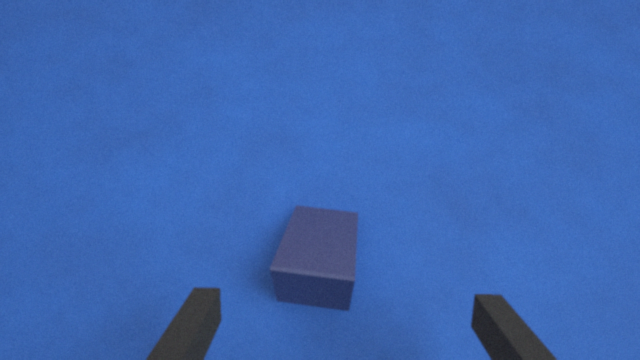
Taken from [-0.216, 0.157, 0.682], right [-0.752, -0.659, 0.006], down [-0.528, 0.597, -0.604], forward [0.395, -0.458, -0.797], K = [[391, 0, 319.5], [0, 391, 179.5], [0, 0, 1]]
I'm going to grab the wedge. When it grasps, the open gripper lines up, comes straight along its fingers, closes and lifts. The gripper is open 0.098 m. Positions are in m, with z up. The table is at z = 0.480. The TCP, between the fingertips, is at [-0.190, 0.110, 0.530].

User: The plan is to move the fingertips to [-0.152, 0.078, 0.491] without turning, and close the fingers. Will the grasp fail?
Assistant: No

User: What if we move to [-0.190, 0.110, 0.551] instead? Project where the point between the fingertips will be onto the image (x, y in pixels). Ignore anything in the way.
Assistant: [349, 285]

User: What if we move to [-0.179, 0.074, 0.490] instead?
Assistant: [369, 267]

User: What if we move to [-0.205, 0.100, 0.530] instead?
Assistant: [392, 310]

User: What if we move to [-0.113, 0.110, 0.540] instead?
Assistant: [214, 186]

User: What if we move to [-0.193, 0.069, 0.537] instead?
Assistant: [414, 233]

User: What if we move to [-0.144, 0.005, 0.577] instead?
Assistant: [418, 38]

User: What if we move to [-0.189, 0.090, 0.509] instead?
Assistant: [370, 287]
